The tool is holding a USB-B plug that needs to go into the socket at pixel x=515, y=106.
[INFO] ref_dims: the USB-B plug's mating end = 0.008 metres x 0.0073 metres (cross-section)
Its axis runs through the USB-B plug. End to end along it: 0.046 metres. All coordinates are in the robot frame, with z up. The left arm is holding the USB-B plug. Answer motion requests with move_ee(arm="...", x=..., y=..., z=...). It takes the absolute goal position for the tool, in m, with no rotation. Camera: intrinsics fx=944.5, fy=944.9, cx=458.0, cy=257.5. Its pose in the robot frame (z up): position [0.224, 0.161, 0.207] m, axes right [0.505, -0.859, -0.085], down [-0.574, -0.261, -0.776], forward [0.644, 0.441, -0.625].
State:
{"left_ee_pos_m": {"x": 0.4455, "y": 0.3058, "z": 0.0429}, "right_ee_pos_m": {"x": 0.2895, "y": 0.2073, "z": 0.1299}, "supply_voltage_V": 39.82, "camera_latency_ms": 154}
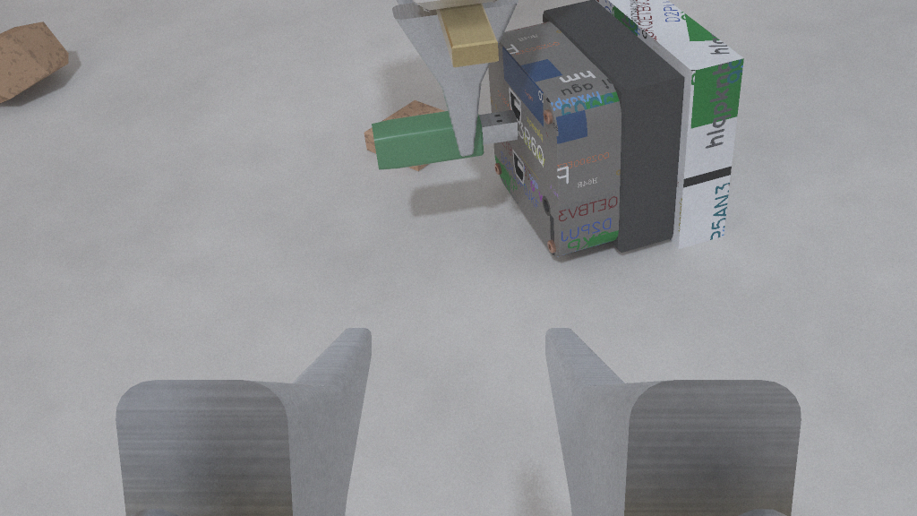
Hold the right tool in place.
move_ee(arm="right", x=0.2895, y=0.2073, z=0.1299)

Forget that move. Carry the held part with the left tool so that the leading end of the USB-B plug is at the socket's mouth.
move_ee(arm="left", x=0.4553, y=0.3111, z=0.0434)
